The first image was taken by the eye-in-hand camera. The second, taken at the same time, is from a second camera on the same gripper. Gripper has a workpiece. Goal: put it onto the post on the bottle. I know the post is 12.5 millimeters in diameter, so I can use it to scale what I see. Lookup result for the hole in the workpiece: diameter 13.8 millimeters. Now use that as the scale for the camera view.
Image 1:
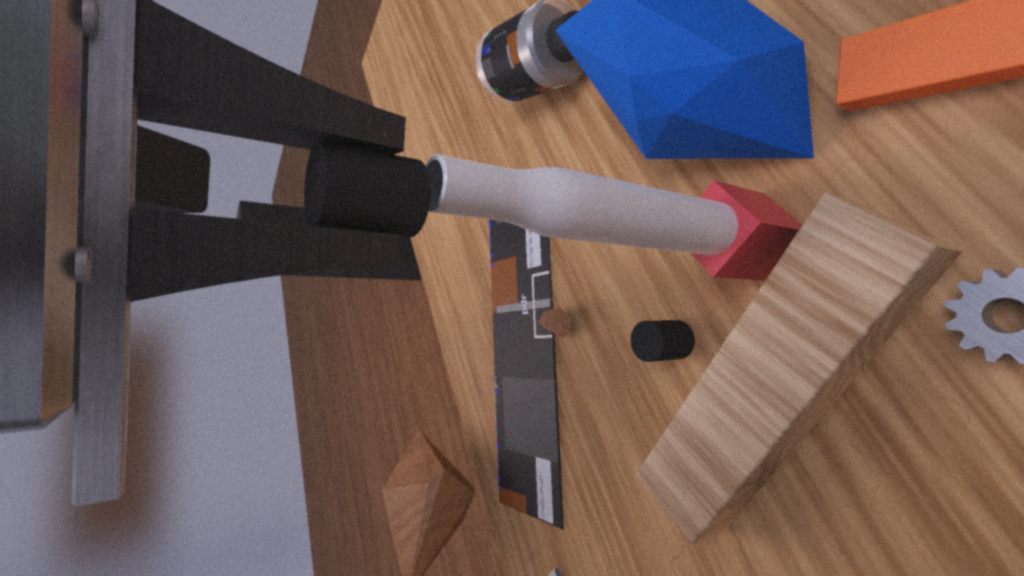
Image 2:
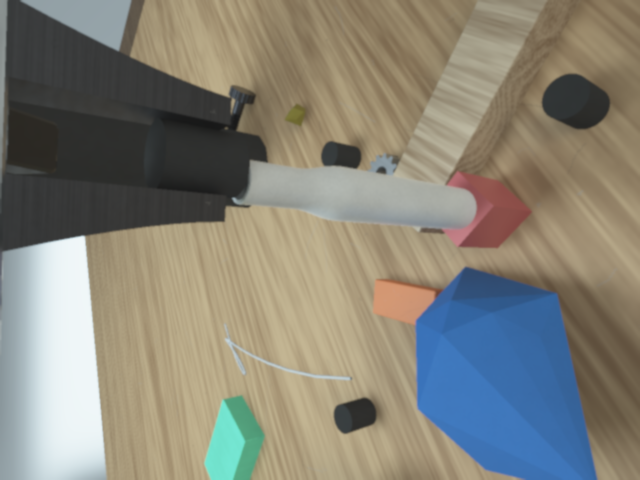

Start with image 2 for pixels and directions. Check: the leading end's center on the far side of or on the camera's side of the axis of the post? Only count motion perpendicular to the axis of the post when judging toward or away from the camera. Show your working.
Image 2: leading end at [235, 166], post at [239, 181]
Image 1: leading end at [414, 198], post at [432, 183]
Let g be the gap along the axis, d the offset away from image 2's camera, and s the offset downward in image 2
s ≈ -3.8 mm
In image 2 it looks 1.6 mm out along the axis: 0.89 g + 0.45 d + 0.01 s = 1.6
In image 1 it looks 3.4 mm out along the axis: 0.91 g - 0.42 d + 0.02 s = 3.4
Solving: g = 2.9 mm, d = -2.0 mm
Answer: camera's side
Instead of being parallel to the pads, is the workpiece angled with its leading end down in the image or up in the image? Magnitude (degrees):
0°
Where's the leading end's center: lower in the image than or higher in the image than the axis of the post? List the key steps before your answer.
Leading end at [235, 166], post at [239, 181]
Gap along the axis ≈ 2.9 mm
Pushed straight on, it lands at [244, 168]
Its miss has a component of 14.0 px up in the image
Scale that way ≈ 3.69 px/mm
Offset = 14.0 / 3.69 = 3.8 mm
Answer: higher
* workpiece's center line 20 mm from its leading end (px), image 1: [319, 185]
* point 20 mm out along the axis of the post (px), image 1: [338, 168]
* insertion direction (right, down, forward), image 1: [0.82, 0.03, 0.57]
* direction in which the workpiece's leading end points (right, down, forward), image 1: [0.82, 0.03, 0.57]
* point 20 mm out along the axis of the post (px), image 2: [166, 172]
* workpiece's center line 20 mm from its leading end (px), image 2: [158, 155]
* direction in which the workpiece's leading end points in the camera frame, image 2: [0.79, 0.03, 0.62]
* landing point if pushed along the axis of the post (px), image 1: [426, 200]
